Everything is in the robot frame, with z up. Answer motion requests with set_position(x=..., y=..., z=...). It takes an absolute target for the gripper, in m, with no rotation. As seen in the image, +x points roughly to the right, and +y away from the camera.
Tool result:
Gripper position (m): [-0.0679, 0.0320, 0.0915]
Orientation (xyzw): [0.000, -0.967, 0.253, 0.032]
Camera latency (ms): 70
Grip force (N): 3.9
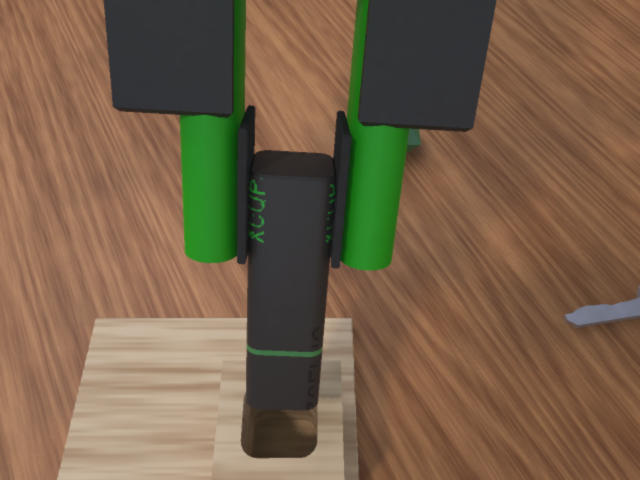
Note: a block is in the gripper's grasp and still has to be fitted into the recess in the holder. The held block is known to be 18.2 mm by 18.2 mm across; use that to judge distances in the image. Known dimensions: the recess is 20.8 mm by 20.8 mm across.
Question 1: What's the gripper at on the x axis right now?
-0.0679 m
